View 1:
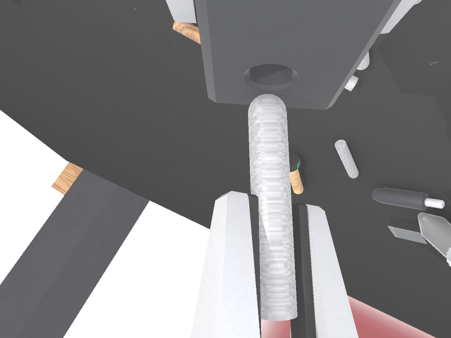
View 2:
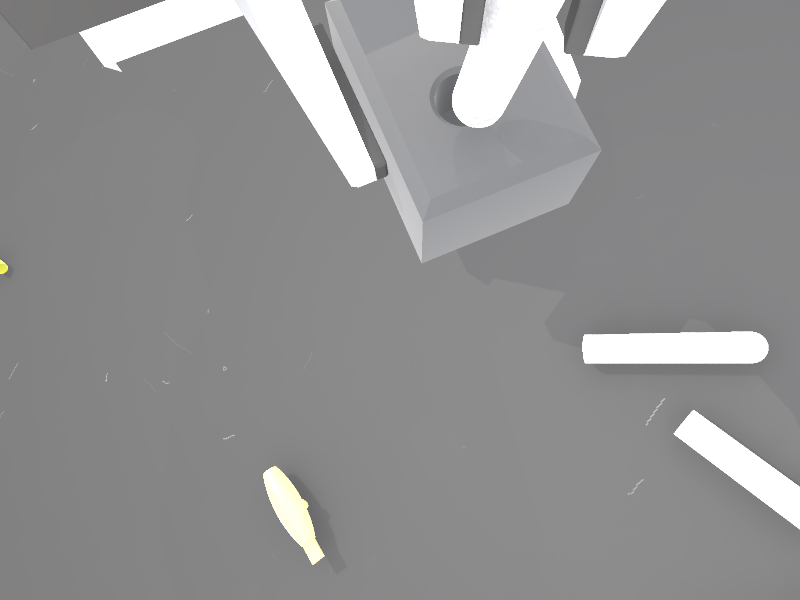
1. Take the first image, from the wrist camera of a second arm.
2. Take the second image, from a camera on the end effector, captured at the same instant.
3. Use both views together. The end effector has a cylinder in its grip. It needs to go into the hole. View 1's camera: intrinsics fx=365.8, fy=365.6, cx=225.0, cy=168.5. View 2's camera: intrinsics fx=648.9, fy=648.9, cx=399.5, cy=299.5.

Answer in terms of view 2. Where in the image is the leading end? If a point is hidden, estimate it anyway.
(473, 112)
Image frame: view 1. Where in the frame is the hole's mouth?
(270, 78)
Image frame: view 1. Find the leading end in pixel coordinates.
(266, 95)
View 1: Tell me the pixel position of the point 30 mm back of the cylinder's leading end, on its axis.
(273, 257)
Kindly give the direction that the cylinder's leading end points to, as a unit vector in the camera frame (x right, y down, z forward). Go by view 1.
[-0.02, -0.99, 0.16]
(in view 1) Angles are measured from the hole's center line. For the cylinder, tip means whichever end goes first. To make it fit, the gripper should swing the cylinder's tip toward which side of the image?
Right
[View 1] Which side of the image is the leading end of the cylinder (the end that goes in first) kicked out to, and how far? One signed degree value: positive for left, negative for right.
5°
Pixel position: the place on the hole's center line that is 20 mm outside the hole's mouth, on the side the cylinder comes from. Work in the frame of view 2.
(477, 1)
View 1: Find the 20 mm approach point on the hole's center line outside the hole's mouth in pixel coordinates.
(265, 185)
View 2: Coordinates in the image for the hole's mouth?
(464, 96)
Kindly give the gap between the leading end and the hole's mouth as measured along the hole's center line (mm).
1.8 mm
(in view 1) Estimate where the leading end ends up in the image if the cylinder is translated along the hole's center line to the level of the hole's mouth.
(266, 87)
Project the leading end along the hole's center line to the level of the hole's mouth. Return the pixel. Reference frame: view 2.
(472, 118)
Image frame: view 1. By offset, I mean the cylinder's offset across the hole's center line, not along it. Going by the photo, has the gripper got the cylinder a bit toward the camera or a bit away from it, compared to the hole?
A bit away from the camera, 3.5 mm.
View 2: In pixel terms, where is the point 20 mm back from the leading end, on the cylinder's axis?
(512, 25)
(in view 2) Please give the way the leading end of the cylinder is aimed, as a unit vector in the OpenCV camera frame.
[-0.10, 0.18, 0.98]
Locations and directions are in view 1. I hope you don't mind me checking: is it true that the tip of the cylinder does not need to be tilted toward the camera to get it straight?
Yes
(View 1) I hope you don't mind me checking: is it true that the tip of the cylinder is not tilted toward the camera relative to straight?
No
